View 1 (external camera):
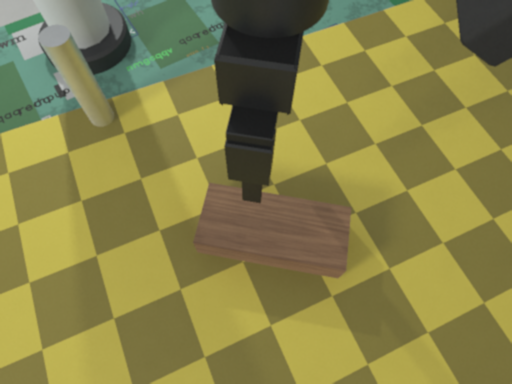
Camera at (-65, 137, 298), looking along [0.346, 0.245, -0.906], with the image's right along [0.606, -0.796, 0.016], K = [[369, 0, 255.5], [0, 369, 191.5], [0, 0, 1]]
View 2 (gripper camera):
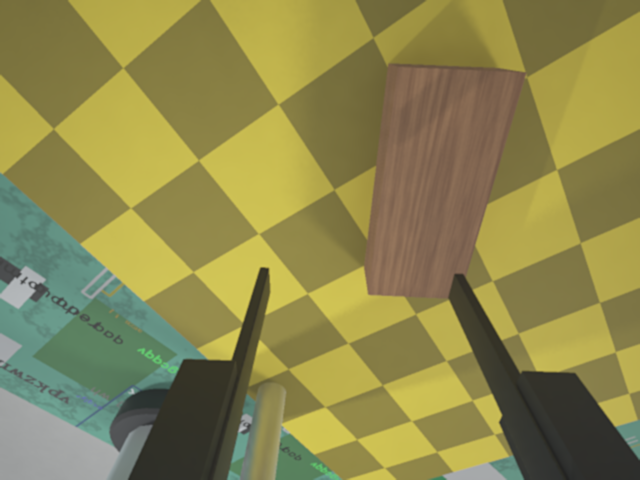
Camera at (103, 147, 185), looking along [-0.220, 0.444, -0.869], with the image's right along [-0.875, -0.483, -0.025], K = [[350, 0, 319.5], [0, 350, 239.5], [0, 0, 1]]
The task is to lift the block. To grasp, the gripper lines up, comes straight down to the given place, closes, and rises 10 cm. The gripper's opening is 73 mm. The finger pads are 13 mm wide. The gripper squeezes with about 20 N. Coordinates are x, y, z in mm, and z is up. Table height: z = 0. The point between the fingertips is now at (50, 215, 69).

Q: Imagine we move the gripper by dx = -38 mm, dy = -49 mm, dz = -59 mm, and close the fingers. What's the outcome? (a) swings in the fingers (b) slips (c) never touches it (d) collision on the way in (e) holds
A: d
